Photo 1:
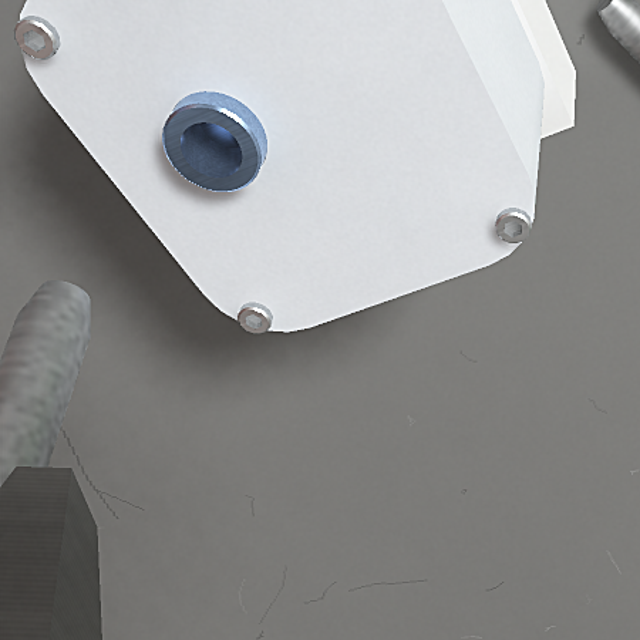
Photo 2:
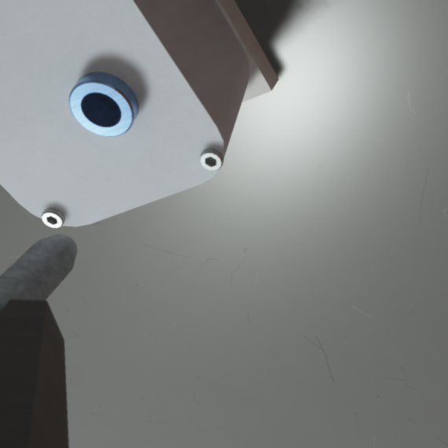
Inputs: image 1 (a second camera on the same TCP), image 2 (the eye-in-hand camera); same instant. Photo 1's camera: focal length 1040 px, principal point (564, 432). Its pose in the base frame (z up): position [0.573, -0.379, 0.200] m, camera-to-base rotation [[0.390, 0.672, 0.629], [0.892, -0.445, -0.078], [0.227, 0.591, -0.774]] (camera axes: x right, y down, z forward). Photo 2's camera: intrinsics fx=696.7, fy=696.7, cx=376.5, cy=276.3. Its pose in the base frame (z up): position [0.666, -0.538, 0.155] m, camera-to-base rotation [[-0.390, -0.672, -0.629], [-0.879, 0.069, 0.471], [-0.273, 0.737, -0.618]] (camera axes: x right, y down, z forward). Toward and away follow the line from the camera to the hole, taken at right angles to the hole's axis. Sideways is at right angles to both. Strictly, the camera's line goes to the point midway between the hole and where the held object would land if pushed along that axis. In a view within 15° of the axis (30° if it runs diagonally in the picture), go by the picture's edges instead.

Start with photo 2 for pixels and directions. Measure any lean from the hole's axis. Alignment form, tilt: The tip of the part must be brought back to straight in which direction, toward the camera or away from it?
The tip must be brought back 14° toward the camera.
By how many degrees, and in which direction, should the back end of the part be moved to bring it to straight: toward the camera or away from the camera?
14°, away from the camera
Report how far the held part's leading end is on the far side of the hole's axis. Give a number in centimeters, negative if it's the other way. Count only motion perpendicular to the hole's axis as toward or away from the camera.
0.06
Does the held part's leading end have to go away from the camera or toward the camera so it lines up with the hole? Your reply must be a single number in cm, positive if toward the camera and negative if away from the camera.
0.06
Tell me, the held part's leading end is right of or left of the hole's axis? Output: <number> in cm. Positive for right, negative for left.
0.60
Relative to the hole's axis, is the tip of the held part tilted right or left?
right
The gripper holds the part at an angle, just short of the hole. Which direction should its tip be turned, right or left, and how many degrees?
Left, 9 degrees
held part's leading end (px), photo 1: (65, 294)
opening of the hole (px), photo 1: (211, 150)
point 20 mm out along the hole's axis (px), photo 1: (169, 228)
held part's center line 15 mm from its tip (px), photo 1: (24, 410)
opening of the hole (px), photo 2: (101, 110)
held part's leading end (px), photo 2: (62, 247)
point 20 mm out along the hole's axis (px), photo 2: (69, 163)
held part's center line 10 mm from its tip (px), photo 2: (38, 272)
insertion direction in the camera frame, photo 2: [0.02, -0.69, 0.72]
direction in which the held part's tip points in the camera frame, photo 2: [0.00, -0.46, 0.89]
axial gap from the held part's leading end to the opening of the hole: 4.00 cm
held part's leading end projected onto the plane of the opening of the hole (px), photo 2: (126, 127)
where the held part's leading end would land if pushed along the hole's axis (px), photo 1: (172, 123)
